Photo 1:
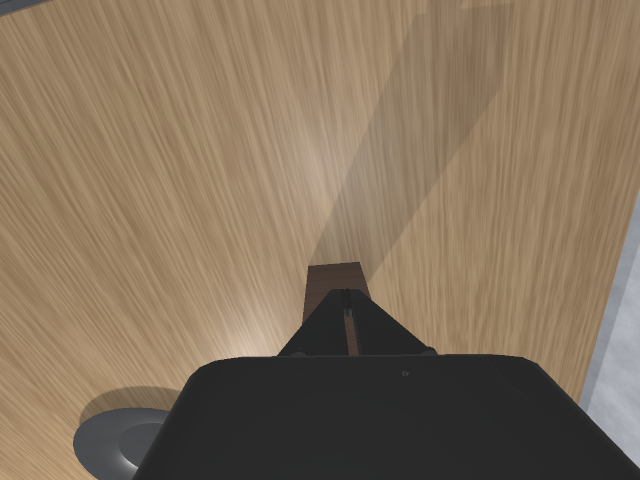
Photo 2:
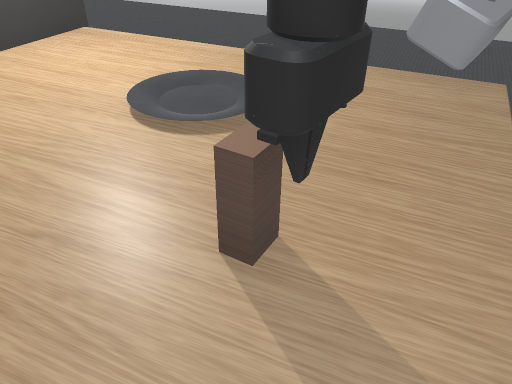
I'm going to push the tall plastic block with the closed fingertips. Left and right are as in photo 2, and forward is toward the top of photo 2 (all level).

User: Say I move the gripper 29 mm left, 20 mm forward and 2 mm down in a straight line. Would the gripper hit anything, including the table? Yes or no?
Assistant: Yes
